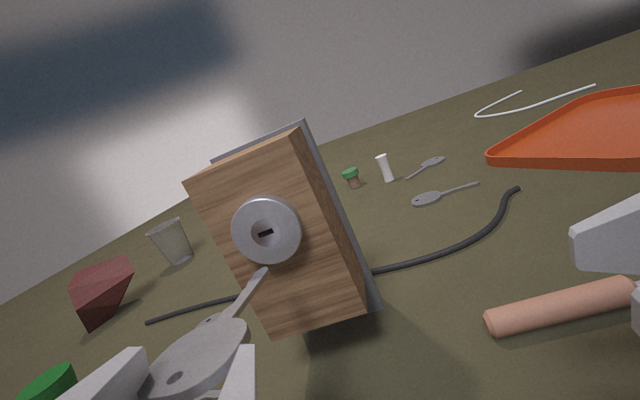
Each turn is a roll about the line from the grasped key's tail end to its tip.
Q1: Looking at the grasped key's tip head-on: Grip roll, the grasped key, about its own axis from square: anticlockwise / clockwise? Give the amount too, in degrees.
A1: 22° clockwise
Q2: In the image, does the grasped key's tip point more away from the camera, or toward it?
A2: Away
